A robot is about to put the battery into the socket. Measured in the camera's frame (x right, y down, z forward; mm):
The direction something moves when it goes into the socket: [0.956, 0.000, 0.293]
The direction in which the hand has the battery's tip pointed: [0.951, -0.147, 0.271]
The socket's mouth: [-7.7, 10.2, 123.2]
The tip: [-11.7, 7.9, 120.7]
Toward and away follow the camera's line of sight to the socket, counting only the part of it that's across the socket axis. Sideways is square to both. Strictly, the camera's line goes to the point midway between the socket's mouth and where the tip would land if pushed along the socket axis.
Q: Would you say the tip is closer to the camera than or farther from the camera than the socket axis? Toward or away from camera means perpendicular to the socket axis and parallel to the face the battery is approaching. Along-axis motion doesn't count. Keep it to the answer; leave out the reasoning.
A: closer
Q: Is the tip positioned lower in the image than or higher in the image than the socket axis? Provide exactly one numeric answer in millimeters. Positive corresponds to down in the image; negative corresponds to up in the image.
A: -2.1
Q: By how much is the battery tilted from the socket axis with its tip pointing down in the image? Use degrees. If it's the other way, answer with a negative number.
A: -8
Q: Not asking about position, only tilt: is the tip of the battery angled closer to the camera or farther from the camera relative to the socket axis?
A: closer
